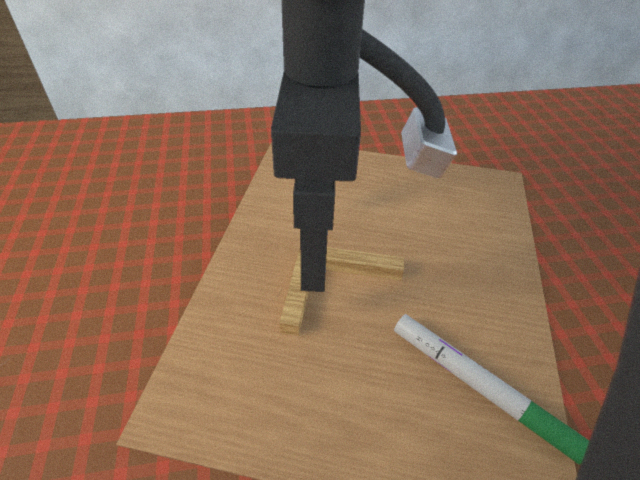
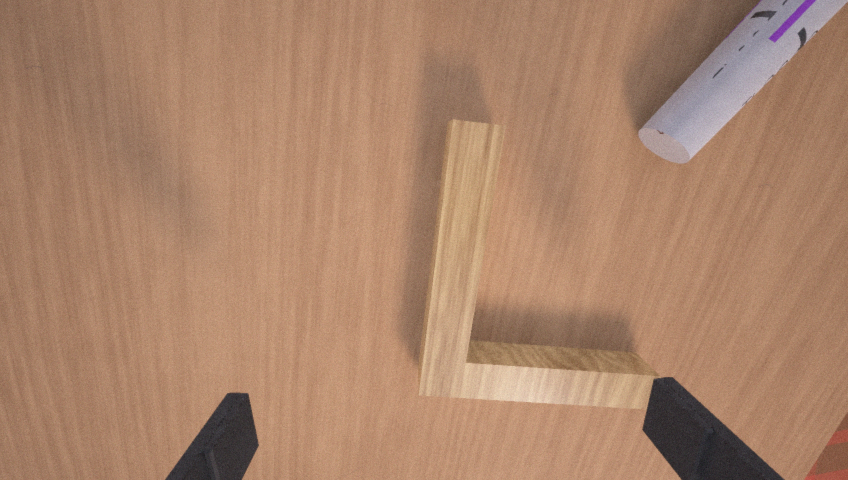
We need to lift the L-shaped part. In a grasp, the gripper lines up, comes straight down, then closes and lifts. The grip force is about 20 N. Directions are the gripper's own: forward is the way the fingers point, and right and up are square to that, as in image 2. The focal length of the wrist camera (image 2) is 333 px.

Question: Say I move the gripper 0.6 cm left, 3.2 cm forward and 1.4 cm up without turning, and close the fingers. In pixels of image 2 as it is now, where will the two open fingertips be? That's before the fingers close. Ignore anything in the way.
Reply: [271, 312] and [574, 304]

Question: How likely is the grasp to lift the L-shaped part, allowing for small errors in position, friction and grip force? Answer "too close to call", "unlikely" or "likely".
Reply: likely
